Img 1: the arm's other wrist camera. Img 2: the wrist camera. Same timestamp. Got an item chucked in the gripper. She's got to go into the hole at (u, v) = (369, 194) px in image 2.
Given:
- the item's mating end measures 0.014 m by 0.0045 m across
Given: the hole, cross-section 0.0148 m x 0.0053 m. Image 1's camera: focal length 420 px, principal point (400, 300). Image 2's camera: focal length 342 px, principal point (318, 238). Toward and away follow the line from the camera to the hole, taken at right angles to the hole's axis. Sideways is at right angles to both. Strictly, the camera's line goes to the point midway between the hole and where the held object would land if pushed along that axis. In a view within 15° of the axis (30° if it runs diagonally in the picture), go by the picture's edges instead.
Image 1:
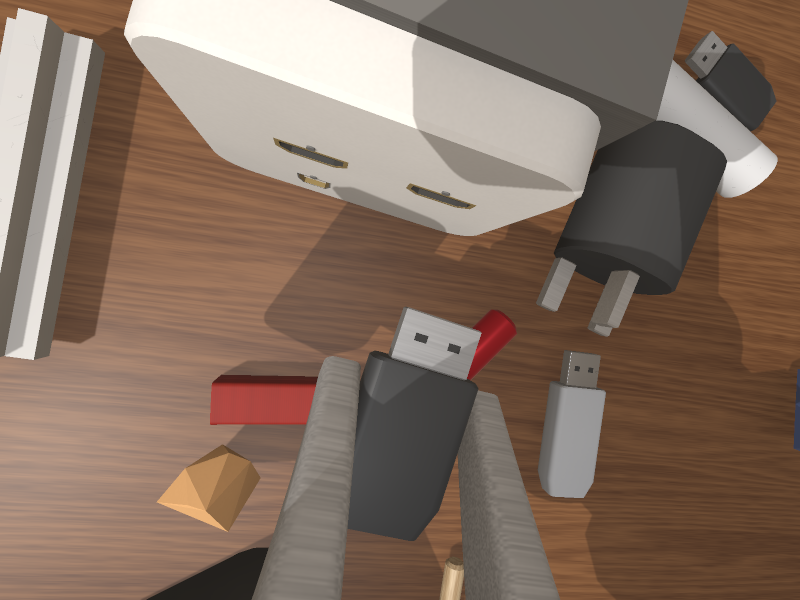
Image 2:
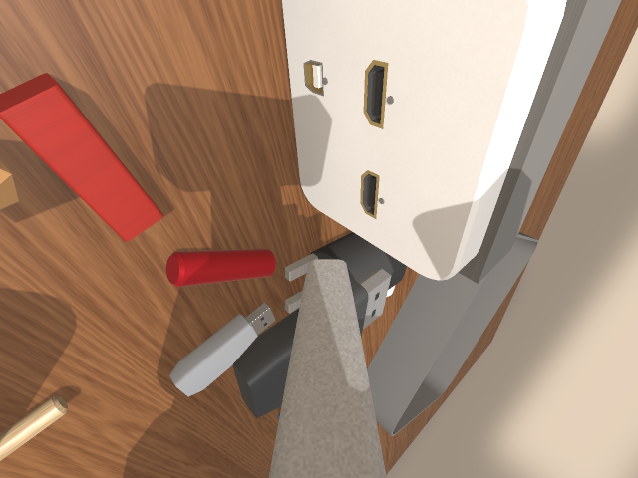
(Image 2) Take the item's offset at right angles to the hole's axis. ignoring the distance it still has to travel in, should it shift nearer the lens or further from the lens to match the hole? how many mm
further from the lens, 17 mm

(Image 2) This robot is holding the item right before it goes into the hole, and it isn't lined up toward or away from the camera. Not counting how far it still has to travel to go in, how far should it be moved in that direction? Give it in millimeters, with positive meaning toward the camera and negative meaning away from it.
-17 mm

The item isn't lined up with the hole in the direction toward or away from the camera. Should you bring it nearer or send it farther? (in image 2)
Farther

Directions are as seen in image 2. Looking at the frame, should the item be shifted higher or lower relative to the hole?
Higher

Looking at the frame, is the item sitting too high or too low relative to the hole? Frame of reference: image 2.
Too low

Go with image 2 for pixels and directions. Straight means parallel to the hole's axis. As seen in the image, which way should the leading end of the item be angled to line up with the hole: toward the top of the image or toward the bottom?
top

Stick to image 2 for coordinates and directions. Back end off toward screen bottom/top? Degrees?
Toward screen top, 2°

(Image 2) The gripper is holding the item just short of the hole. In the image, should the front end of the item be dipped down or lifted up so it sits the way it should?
up

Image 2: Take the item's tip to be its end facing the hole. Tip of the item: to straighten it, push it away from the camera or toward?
Toward

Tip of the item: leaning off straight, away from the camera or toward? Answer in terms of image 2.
Away

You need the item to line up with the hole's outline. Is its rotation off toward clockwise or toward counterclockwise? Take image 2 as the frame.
It's off toward clockwise.

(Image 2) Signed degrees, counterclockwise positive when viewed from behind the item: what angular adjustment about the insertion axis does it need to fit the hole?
+3

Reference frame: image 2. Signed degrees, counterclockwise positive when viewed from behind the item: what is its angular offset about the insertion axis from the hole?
-3
